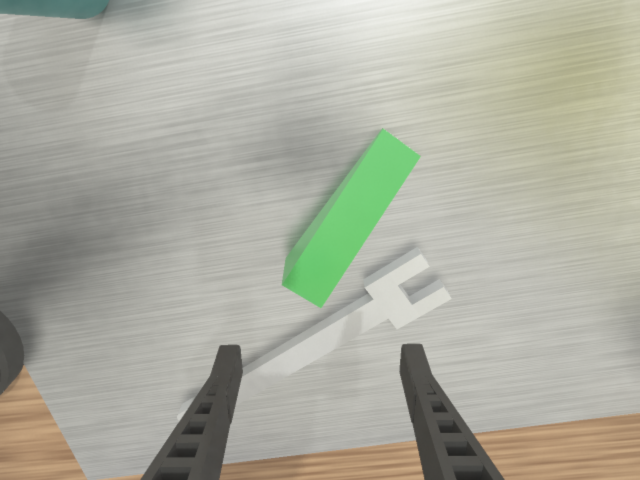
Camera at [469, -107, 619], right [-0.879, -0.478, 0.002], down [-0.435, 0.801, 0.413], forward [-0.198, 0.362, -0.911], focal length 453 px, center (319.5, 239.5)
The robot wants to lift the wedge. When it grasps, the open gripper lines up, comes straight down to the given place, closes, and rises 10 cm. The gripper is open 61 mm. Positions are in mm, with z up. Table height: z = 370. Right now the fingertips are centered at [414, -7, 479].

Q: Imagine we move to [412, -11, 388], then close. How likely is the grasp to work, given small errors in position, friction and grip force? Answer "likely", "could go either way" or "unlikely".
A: could go either way

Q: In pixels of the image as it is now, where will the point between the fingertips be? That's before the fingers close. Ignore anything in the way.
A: [327, 250]
